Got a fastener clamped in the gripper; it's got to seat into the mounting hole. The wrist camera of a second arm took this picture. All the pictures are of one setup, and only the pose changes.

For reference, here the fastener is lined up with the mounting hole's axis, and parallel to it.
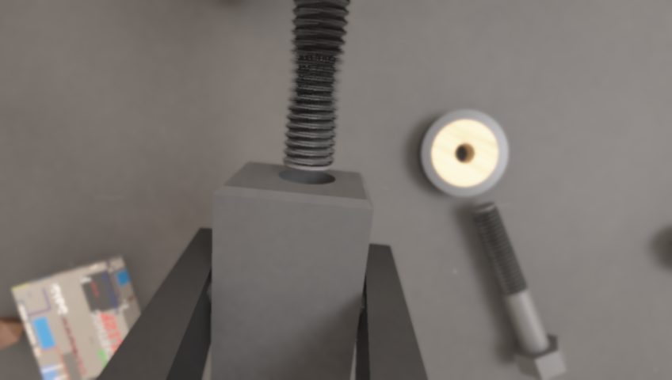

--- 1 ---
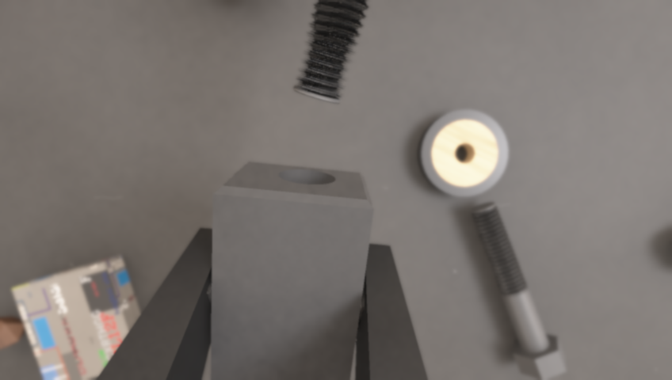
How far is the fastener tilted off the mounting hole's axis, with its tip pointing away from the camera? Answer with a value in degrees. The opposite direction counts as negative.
3

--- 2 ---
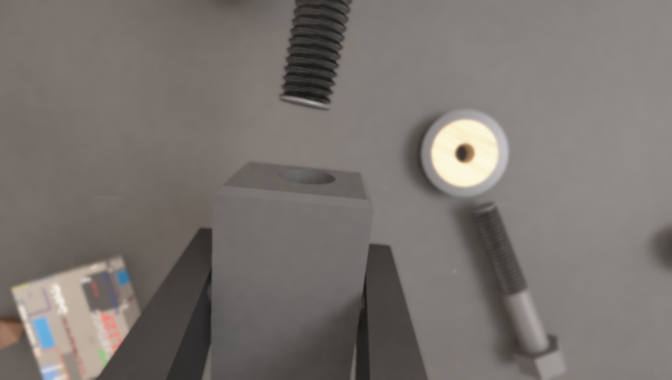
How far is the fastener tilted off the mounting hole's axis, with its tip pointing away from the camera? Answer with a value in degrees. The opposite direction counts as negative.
-7

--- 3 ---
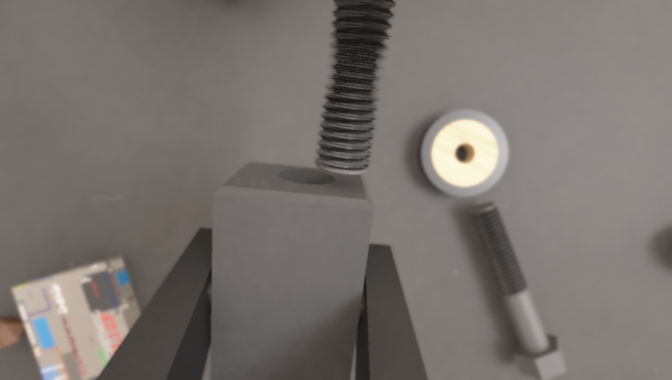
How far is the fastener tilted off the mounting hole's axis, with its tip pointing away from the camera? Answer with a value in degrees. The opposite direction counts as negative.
2

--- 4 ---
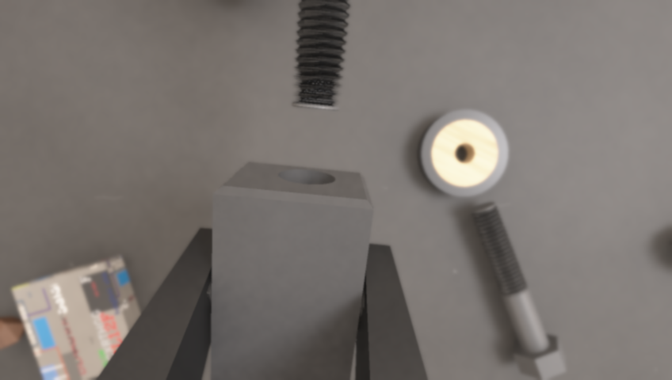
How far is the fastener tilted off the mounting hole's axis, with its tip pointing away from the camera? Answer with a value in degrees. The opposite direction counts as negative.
-3

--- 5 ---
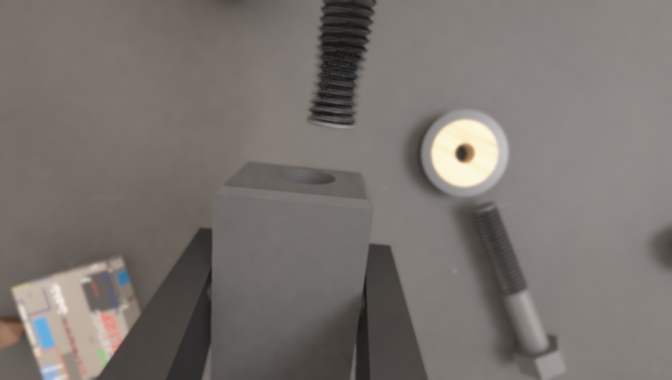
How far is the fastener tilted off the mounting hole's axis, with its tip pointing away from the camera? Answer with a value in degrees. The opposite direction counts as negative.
0

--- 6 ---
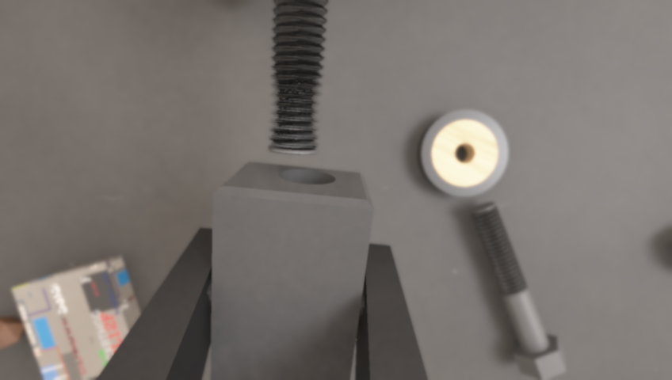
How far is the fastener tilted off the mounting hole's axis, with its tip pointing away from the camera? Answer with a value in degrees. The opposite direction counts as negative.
-4
